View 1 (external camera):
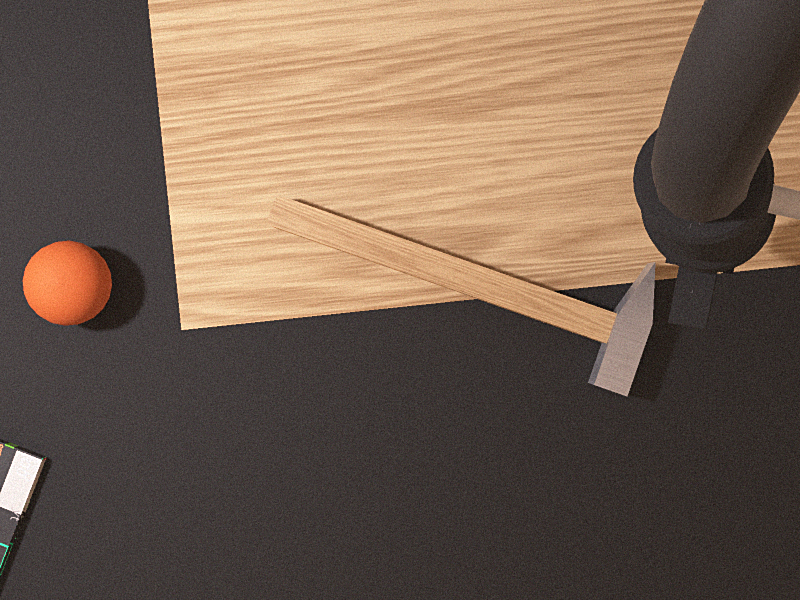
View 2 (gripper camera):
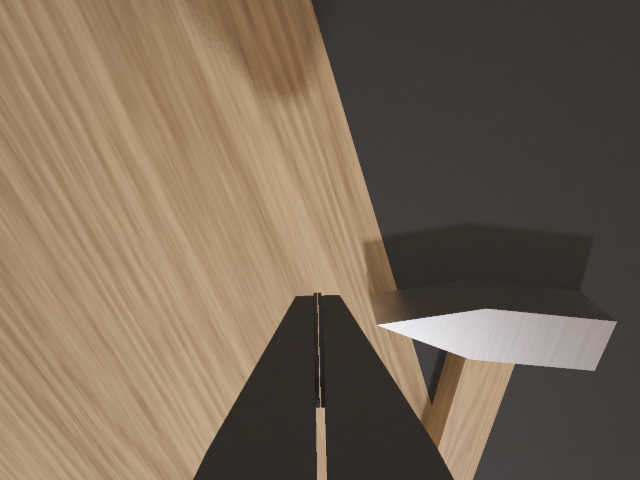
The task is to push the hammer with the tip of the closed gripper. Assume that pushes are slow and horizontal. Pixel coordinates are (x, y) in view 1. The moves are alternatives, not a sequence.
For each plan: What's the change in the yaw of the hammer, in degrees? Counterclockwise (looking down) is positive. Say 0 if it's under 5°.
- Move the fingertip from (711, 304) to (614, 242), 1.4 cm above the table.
31
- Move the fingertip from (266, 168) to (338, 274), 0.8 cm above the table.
14
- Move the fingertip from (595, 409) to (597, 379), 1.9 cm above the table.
0
